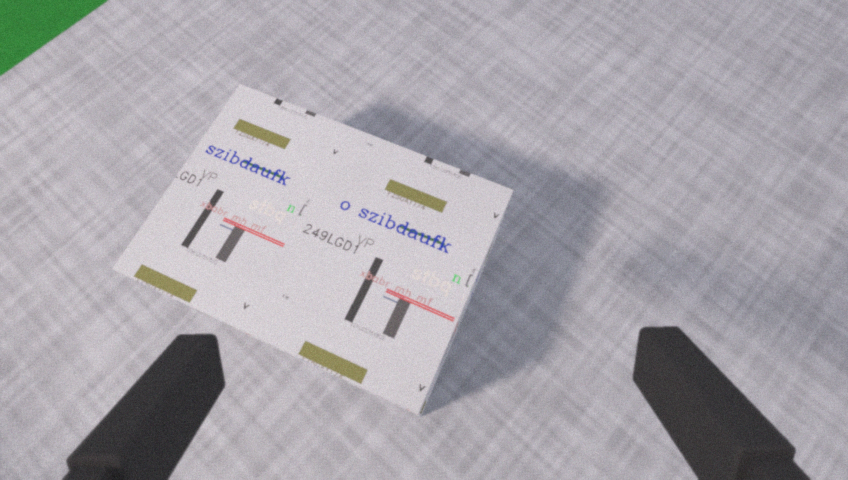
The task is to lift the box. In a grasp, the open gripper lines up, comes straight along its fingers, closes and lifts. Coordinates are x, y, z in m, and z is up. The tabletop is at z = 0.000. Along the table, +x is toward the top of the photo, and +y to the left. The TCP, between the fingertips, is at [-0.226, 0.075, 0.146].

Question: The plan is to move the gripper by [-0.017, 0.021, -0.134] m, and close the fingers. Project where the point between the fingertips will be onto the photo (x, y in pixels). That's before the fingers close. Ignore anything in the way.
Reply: [382, 435]

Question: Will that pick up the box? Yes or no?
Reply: No
